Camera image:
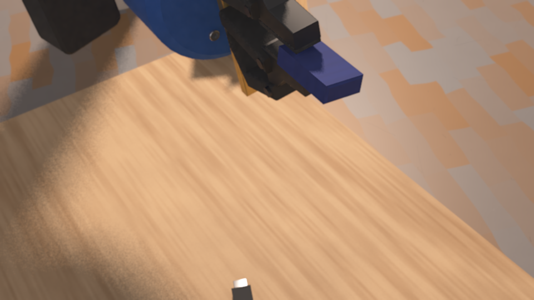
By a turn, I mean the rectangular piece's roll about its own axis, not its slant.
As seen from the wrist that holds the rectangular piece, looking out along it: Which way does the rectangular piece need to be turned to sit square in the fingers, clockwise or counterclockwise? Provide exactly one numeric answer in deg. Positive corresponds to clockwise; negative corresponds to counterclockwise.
16

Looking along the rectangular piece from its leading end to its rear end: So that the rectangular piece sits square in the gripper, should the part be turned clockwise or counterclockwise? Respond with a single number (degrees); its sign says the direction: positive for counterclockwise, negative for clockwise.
16

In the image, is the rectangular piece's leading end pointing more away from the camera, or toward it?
toward

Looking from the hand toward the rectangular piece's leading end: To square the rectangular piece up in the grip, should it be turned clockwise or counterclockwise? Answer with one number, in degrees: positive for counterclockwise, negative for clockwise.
-16
